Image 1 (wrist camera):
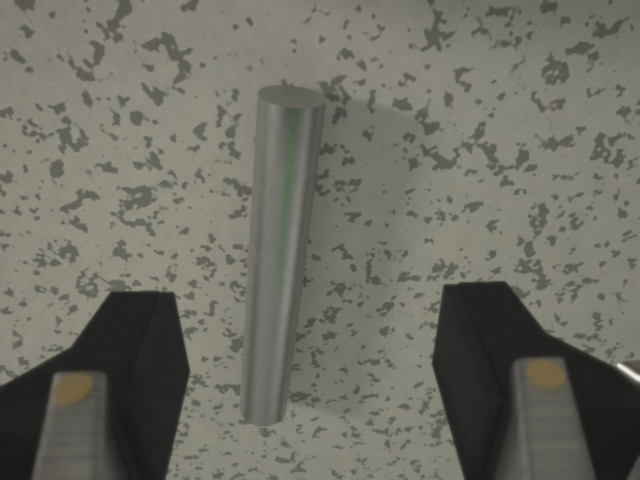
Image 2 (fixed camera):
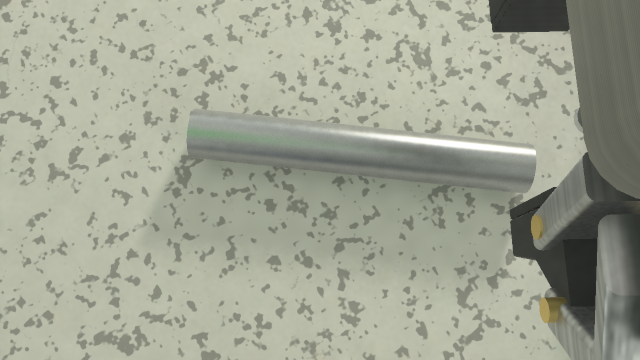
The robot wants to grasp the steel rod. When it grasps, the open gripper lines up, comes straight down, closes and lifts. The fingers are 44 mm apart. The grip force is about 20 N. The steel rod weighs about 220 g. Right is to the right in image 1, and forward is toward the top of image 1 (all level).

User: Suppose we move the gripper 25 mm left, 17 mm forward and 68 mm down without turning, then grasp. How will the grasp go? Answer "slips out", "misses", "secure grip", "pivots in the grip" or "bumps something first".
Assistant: bumps something first

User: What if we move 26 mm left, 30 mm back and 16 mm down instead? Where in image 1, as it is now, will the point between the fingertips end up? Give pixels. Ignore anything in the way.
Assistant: (194, 379)

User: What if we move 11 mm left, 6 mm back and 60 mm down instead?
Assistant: (267, 196)

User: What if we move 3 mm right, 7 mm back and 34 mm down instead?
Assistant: (320, 252)

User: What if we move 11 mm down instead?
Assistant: (309, 289)

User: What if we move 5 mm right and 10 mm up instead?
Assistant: (343, 370)

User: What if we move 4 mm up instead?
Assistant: (311, 344)
